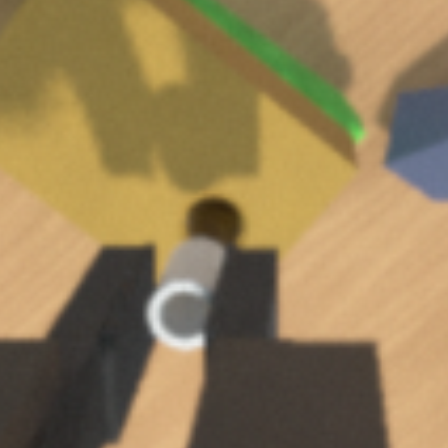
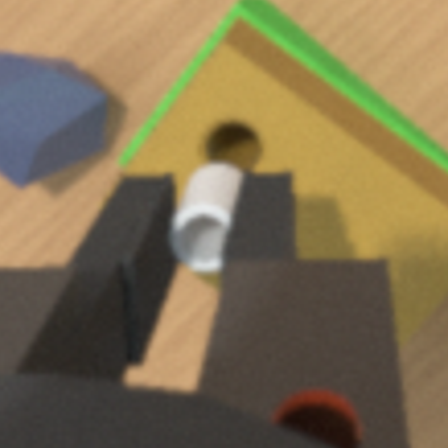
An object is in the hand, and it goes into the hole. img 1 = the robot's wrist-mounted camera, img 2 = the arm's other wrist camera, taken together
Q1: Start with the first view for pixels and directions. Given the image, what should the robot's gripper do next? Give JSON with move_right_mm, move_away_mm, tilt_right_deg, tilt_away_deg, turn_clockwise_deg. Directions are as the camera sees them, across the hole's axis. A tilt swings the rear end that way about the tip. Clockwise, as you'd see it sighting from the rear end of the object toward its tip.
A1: {"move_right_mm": 0.0, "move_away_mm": 0.1, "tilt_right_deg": 0, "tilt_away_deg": 0, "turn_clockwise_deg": 0}
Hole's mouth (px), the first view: (213, 225)
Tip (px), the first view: (199, 269)
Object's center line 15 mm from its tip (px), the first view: (186, 309)
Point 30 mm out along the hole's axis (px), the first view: (192, 291)
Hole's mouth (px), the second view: (233, 151)
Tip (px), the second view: (218, 194)
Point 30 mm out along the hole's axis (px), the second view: (211, 215)
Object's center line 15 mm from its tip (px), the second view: (206, 232)
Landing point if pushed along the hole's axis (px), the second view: (233, 151)
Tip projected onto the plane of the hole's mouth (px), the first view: (213, 225)
